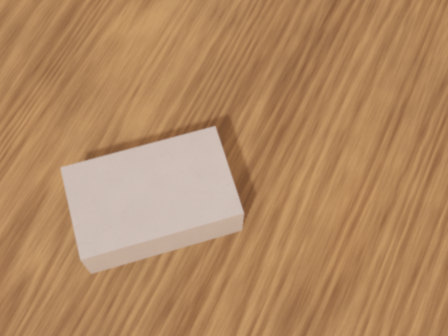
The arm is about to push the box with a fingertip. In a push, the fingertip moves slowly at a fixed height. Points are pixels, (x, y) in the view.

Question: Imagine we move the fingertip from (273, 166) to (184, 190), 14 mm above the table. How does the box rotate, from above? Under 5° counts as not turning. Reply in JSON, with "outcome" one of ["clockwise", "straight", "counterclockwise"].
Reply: {"outcome": "straight"}
